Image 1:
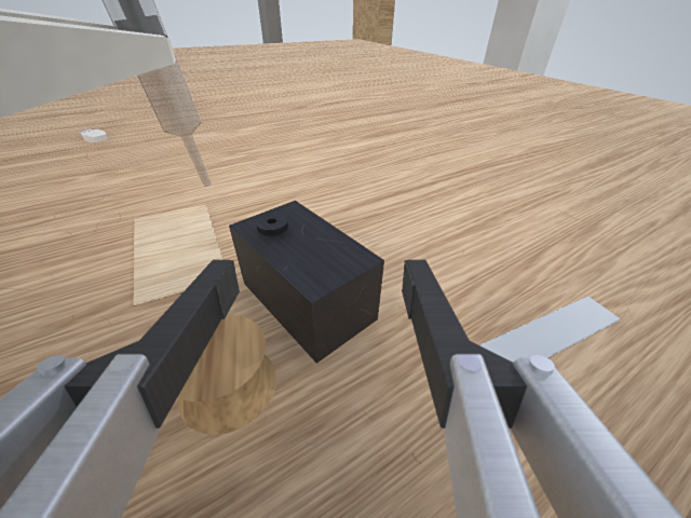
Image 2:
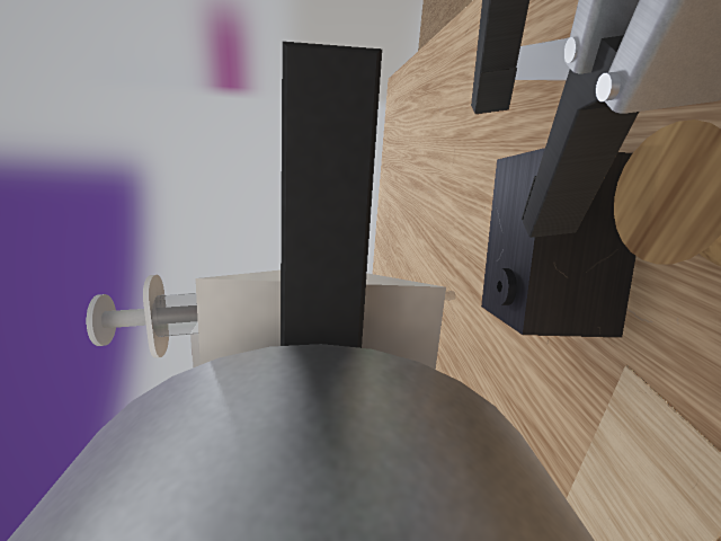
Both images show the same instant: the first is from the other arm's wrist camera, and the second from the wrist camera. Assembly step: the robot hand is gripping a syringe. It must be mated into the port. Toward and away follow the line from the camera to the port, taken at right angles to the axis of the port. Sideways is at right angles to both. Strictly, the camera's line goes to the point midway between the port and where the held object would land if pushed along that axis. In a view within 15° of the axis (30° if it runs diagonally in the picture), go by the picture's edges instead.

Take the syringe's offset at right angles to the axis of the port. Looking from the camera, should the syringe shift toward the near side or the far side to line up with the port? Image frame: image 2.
Far side

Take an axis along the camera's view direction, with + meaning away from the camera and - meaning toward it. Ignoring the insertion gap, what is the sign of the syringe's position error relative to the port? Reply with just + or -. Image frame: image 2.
-

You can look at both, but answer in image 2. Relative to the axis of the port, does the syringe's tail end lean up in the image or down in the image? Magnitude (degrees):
Down, 6°

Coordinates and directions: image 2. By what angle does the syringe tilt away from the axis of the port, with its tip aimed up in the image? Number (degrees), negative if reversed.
6

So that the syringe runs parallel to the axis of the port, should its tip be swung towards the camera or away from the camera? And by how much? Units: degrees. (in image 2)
Towards, 5°

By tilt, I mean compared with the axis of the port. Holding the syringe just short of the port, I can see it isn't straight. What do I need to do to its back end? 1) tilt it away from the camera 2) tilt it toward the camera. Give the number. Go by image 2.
1
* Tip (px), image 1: (207, 184)
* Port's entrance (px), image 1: (271, 221)
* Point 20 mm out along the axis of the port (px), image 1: (265, 182)
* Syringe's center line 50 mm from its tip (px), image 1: (138, 23)
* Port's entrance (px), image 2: (499, 286)
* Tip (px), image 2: (453, 295)
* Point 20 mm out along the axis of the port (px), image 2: (451, 284)
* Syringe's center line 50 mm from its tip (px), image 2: (305, 305)
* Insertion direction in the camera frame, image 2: [1.00, 0.04, 0.07]
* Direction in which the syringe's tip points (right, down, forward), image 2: [0.99, -0.05, 0.16]
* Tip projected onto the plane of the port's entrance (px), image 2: (531, 297)
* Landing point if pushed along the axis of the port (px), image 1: (224, 242)

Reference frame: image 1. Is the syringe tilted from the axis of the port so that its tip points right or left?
Right

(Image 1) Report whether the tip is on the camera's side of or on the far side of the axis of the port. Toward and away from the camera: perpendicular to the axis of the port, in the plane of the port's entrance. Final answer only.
Camera's side

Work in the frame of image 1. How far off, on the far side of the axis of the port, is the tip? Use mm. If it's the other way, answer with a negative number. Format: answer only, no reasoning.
-10.5
